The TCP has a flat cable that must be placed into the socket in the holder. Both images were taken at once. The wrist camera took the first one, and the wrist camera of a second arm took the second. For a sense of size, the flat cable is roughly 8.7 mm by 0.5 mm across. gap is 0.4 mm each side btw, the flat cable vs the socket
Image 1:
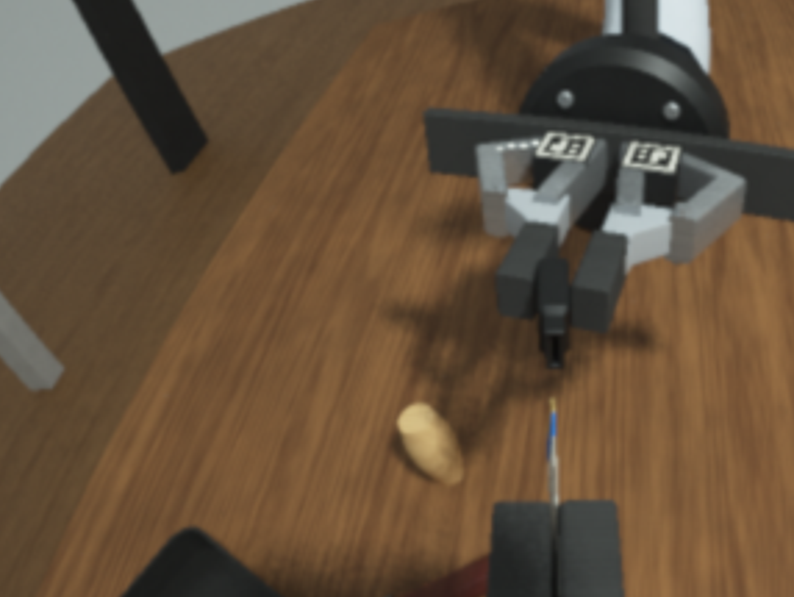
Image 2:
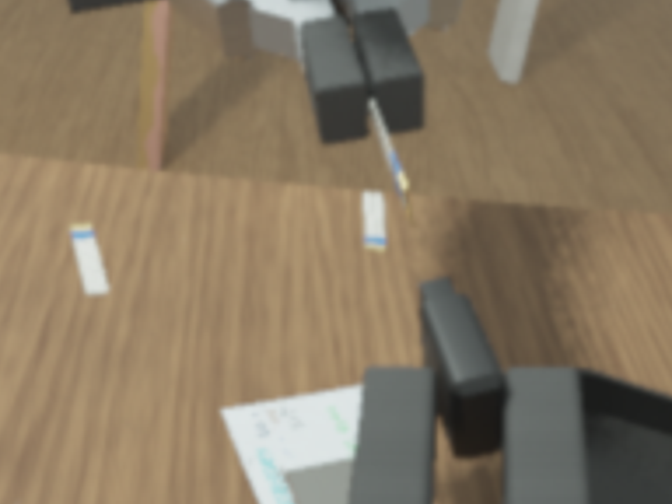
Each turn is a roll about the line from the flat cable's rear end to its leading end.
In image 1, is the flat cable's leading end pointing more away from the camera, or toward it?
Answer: away

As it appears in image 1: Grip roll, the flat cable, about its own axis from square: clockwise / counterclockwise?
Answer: clockwise
